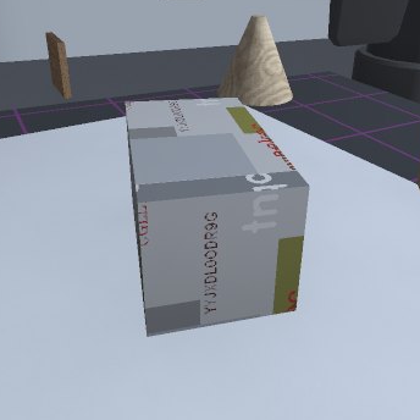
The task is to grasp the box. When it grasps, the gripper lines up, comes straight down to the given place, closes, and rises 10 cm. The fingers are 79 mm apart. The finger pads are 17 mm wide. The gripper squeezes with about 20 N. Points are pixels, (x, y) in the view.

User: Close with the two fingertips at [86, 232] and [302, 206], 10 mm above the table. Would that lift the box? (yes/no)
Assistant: yes
